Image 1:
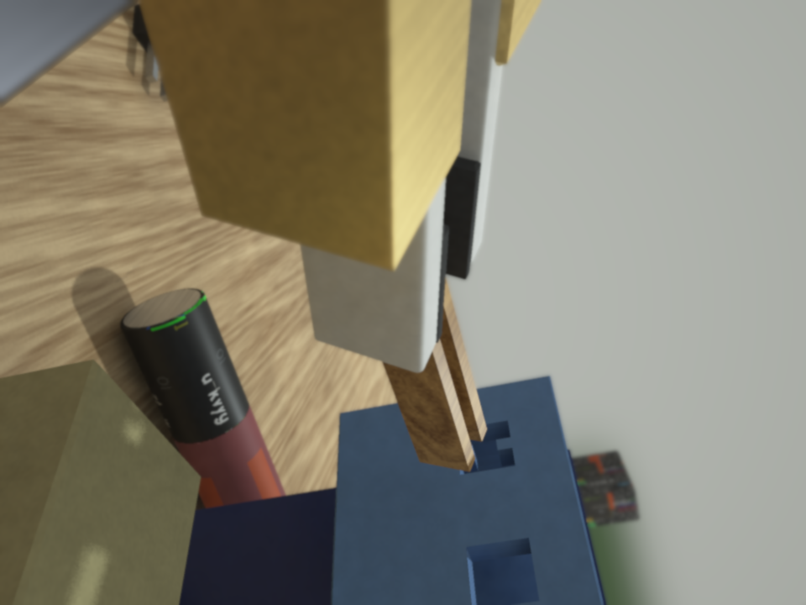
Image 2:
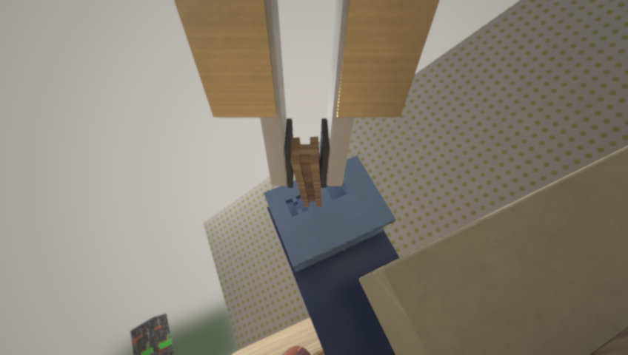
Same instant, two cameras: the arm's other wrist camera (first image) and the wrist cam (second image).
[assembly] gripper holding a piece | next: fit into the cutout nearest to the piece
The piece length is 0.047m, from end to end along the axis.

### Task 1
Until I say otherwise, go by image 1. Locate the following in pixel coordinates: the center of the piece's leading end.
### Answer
[453, 445]
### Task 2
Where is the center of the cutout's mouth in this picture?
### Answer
[484, 446]
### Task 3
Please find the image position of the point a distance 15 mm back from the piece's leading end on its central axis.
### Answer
[432, 379]
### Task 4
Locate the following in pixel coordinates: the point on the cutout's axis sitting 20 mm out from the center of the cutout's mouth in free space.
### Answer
[463, 373]
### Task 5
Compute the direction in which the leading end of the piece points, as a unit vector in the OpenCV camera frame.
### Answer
[0.25, 0.75, 0.61]
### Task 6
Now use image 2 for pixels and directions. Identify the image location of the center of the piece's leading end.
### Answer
[312, 198]
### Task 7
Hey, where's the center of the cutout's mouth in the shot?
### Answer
[297, 205]
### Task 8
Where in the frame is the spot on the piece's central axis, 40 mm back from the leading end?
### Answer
[306, 159]
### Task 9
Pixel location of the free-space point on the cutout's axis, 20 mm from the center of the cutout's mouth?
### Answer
[295, 190]
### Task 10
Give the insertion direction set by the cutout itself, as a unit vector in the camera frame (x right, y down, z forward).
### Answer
[0.00, 0.43, 0.90]
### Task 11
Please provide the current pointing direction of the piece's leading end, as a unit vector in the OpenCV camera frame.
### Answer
[0.07, 0.39, 0.92]
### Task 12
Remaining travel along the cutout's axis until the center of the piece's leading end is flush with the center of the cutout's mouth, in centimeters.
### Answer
1.2 cm
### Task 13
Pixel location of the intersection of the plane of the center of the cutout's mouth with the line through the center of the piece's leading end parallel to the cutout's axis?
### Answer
[312, 206]
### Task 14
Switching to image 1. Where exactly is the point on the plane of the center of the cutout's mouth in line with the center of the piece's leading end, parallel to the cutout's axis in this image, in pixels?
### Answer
[467, 485]
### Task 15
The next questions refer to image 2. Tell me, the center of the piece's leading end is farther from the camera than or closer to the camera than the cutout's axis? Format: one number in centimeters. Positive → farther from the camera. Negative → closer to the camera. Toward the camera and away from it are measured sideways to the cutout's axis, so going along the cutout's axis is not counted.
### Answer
-0.1
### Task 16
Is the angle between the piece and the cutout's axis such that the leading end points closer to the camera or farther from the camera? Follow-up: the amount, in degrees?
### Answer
Farther, 2°
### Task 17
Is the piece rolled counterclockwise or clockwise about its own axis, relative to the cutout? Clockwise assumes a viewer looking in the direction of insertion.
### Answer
Clockwise
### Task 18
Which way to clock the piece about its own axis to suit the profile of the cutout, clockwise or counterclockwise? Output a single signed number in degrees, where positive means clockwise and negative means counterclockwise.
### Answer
-24
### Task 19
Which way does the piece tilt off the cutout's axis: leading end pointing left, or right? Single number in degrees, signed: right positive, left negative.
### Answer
4
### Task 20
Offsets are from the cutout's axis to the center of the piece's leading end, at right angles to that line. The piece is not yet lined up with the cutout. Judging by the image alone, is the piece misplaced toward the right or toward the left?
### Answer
Toward the right
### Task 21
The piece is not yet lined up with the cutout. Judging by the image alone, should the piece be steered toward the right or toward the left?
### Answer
Toward the left
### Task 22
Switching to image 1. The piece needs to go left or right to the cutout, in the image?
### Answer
Right
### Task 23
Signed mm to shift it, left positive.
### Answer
-5 mm
